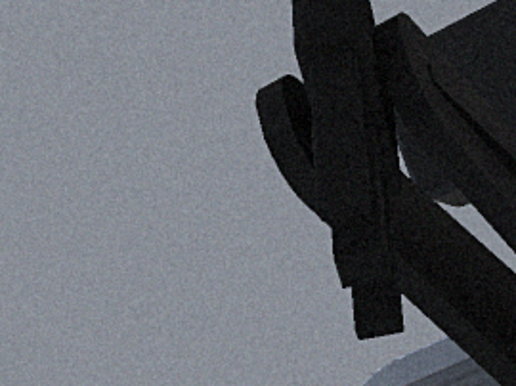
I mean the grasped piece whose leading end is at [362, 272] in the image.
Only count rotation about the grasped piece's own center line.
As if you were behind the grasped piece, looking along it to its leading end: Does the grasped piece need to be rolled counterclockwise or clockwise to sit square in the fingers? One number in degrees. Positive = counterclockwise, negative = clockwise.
-18

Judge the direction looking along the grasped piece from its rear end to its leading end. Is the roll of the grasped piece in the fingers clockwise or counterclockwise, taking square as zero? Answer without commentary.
counterclockwise
